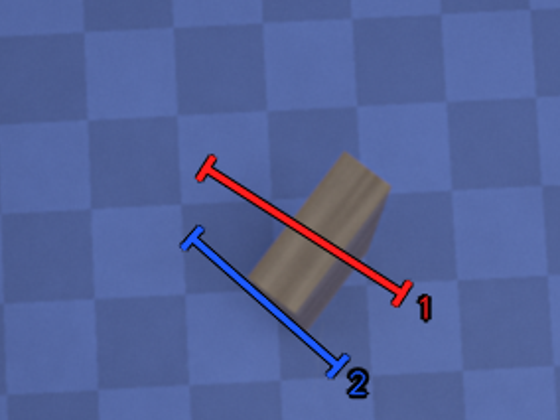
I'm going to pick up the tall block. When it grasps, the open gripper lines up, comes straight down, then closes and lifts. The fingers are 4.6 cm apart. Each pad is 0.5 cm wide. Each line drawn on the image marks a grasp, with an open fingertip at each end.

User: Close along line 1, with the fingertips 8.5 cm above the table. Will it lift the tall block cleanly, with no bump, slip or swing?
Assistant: No.
